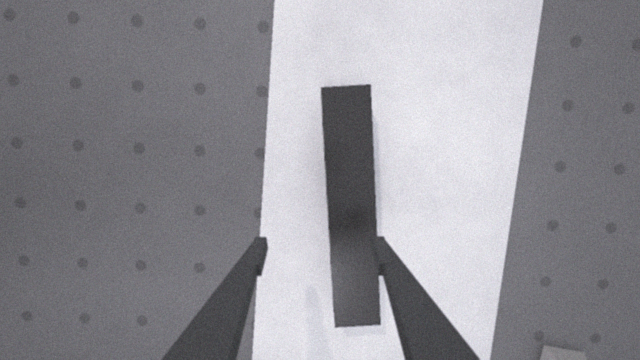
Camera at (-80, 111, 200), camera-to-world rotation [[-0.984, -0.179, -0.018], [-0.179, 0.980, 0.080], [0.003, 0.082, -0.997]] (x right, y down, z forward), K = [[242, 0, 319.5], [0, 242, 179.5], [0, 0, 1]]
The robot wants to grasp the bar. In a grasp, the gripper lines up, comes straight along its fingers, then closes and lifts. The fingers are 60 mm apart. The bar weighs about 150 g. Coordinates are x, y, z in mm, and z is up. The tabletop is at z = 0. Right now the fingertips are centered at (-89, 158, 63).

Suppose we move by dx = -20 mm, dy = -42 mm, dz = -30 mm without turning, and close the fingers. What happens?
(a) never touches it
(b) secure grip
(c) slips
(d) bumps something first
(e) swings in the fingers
a

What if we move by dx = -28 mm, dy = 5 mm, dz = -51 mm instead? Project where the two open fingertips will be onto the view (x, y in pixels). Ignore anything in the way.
(315, 232) and (390, 232)

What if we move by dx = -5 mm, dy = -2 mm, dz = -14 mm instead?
(280, 232) and (374, 232)

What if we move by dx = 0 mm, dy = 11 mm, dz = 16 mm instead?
(257, 273) and (374, 273)

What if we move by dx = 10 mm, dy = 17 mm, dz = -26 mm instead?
(257, 251) and (344, 250)

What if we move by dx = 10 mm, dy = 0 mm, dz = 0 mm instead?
(251, 239) and (355, 239)

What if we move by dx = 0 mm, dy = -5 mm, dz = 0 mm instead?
(269, 234) and (373, 233)

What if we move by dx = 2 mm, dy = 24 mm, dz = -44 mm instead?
(272, 252) and (350, 252)
